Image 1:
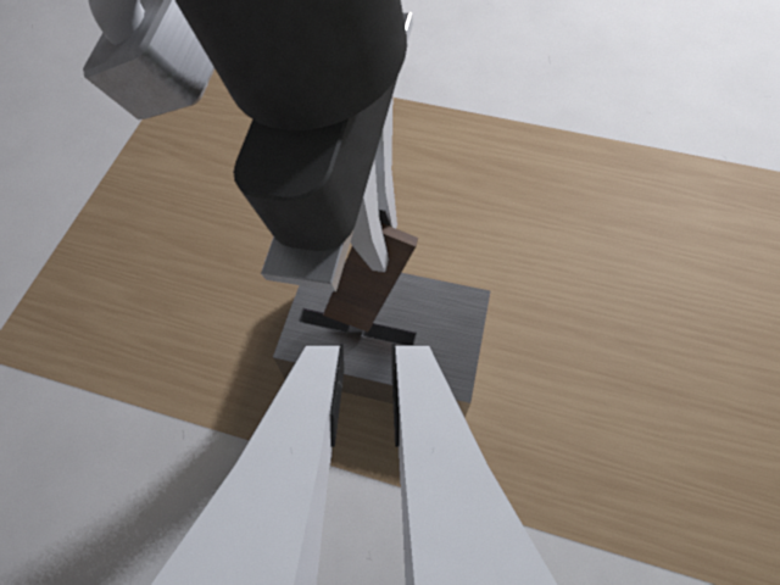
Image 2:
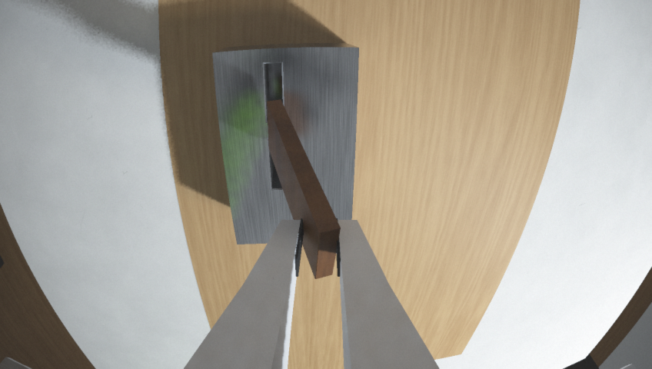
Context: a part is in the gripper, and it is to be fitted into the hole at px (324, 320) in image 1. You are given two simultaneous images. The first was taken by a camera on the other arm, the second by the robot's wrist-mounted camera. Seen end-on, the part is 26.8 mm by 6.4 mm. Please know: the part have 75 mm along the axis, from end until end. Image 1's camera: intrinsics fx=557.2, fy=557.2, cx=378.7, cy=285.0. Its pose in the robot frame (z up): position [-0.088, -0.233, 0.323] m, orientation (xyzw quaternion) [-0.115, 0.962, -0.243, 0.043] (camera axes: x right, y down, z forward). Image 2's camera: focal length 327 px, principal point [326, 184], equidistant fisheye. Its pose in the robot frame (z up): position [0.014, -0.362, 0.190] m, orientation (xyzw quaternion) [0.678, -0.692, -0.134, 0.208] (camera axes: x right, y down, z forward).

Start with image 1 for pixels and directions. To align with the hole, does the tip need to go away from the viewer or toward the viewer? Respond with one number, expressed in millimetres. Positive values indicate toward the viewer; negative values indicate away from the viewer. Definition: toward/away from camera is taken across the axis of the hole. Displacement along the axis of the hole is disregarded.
-6
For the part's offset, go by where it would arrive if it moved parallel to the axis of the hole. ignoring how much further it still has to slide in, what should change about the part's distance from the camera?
make it farther
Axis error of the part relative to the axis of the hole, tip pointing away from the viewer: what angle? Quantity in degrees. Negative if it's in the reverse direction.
-4.4
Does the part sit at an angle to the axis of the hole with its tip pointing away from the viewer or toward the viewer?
toward
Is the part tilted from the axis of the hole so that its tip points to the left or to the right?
left
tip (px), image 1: [346, 319]
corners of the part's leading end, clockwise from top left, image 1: [325, 306], [370, 323], [367, 332], [322, 315]
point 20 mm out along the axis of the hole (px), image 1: [320, 304]
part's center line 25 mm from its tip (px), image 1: [359, 293]
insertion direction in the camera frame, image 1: [0.03, 0.48, 0.88]
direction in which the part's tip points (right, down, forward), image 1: [-0.31, 0.58, 0.75]
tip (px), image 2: [274, 124]
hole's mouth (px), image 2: [273, 92]
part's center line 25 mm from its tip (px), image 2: [287, 157]
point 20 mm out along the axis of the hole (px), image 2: [271, 102]
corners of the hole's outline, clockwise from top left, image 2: [263, 63], [281, 63], [283, 120], [266, 121]
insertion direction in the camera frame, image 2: [-0.11, -0.47, 0.88]
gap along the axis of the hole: 8 mm
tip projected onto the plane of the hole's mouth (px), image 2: [275, 120]
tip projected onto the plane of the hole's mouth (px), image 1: [347, 325]
